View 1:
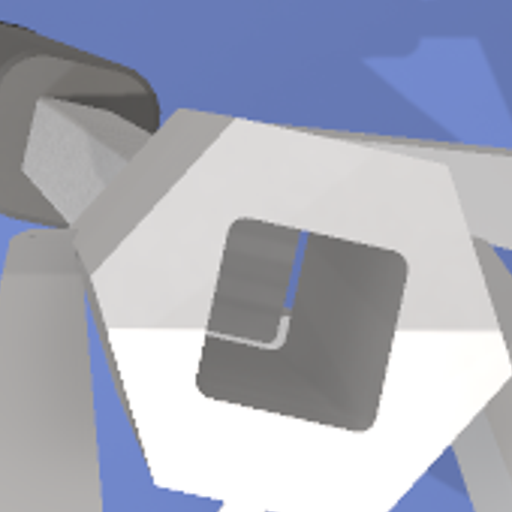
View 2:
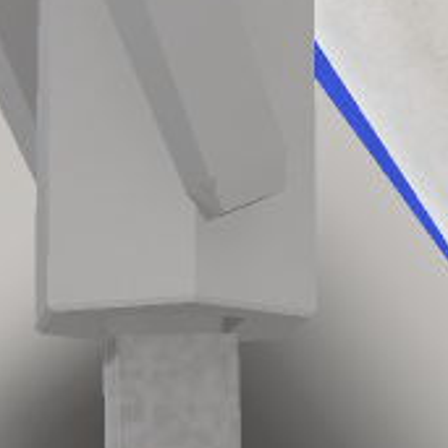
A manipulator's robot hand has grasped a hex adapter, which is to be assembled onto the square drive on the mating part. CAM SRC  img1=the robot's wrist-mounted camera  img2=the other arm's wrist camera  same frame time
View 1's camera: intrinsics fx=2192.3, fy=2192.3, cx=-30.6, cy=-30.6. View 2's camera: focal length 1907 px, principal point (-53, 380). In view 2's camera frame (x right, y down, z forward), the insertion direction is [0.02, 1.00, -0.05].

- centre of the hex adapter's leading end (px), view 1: (228, 266)
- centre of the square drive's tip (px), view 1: (225, 266)
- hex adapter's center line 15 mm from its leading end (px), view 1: (269, 299)
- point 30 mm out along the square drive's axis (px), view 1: (380, 389)
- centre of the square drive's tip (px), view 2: (169, 338)
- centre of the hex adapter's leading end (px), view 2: (170, 325)
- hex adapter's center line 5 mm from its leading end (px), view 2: (170, 233)
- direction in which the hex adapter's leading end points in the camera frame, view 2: [-0.02, 0.99, -0.13]
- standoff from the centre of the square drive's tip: 0.7 mm
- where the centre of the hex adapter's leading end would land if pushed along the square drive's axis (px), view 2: (170, 338)
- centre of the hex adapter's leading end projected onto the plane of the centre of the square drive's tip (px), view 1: (225, 264)

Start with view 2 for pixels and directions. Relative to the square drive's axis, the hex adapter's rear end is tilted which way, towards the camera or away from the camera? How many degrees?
away, 5 degrees

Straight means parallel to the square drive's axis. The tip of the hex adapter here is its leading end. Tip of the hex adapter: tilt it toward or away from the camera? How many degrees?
Away, 5°

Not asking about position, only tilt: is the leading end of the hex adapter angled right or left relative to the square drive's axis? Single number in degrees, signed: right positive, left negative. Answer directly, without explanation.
-1
